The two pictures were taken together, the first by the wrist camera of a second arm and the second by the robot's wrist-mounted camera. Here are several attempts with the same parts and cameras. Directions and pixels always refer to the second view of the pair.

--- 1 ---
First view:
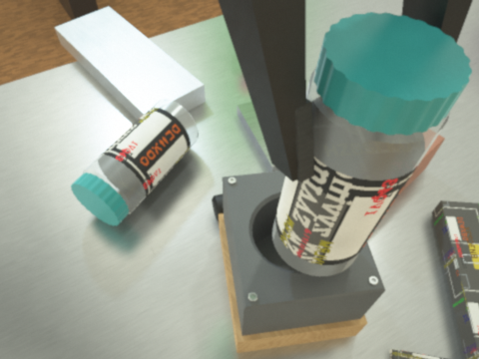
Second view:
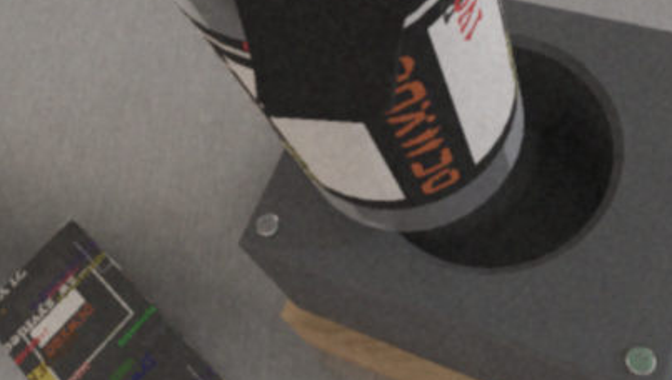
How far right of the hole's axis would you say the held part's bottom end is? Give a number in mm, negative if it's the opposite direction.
-13.2
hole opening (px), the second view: [484, 143]

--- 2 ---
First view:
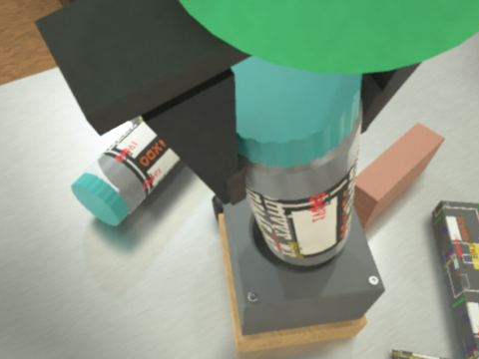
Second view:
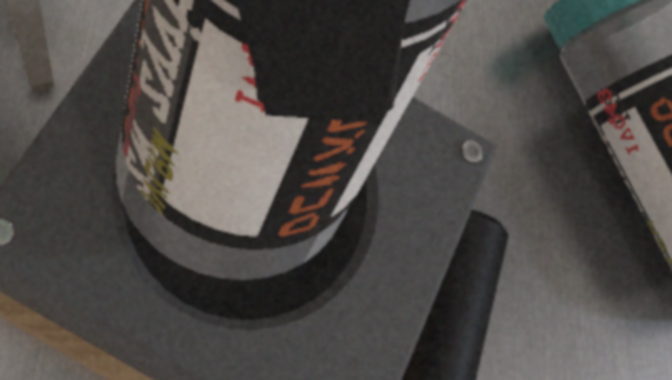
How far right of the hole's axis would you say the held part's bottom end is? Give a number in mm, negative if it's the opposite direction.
-4.9
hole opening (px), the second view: [250, 187]

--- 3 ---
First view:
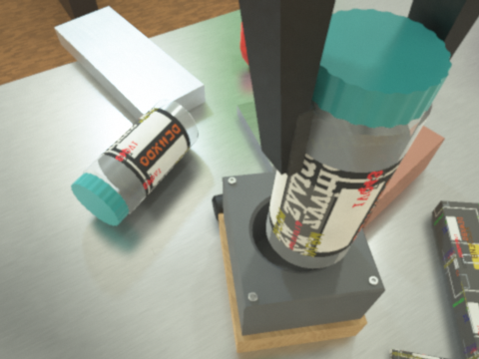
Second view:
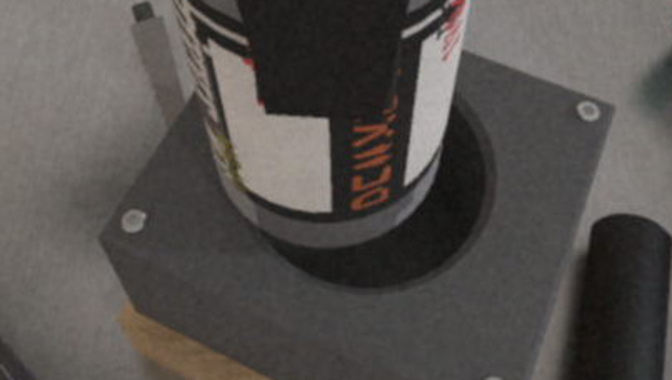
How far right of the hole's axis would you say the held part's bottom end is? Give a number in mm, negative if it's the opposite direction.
-7.9
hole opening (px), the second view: [364, 164]

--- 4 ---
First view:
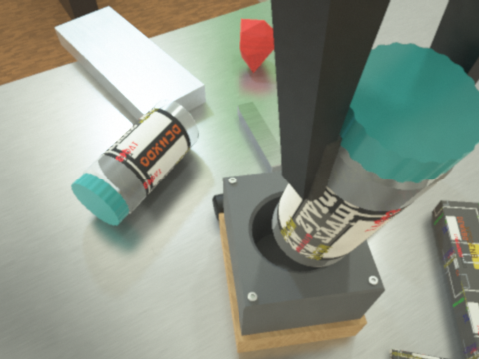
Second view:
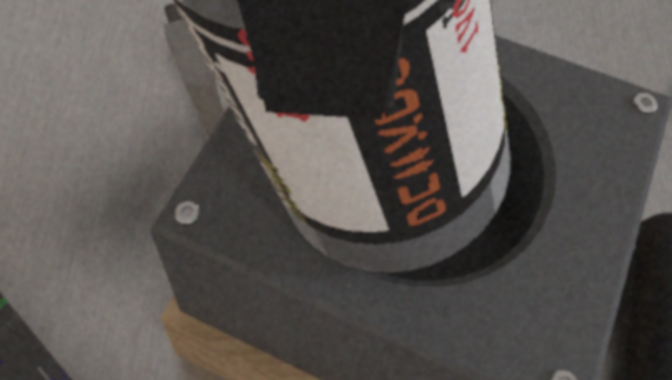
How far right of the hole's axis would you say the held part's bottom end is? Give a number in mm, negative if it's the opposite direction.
-4.9
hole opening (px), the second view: [420, 156]
